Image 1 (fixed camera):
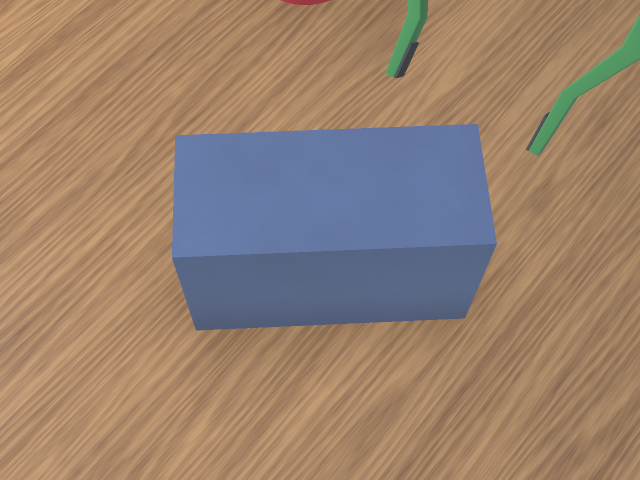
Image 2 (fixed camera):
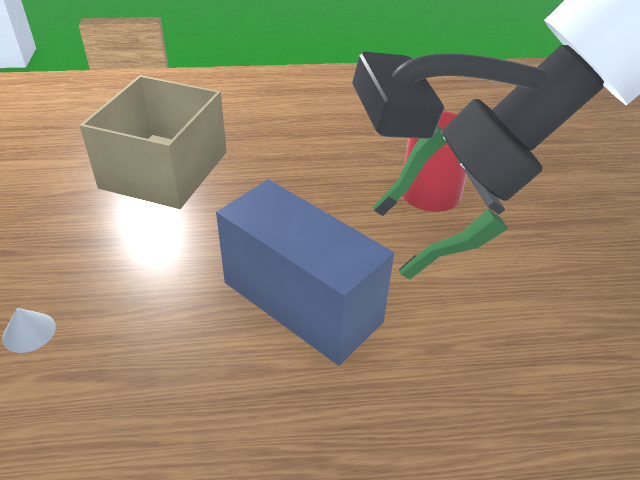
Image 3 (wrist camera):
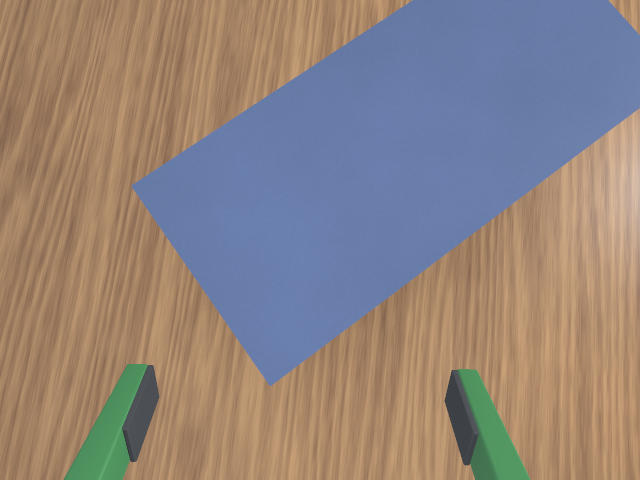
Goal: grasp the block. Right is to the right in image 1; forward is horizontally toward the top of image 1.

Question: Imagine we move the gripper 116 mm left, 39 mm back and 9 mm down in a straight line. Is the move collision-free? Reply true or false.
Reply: false
